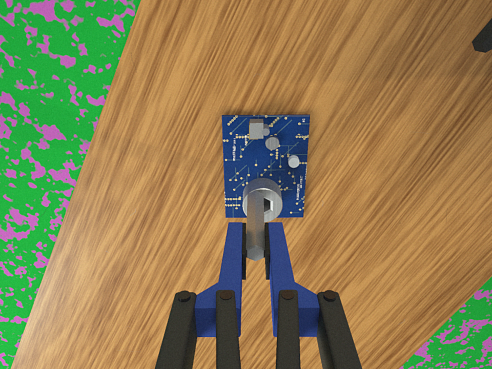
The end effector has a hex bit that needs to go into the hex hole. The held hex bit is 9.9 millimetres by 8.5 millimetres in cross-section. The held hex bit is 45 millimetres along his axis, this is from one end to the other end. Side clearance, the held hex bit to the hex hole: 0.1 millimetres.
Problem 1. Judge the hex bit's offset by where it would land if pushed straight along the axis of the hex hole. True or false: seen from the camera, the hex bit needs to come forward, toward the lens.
False
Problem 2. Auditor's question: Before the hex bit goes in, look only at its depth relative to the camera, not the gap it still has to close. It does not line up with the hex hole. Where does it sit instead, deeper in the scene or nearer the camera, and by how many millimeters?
Nearer the camera, 7 mm
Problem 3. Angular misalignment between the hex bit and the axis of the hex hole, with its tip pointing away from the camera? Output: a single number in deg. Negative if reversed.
-5
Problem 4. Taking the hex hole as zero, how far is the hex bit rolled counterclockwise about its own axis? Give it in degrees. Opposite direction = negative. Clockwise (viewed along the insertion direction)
0
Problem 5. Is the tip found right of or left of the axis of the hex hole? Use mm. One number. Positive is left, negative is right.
4
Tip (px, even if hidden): (255,197)
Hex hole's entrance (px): (262,206)
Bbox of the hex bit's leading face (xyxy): [248, 191, 262, 203]
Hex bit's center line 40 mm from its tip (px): (255,246)
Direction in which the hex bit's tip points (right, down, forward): [0.01, -0.54, 0.84]
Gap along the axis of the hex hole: 1 mm
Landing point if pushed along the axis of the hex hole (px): (255,195)
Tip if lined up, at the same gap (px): (262,207)
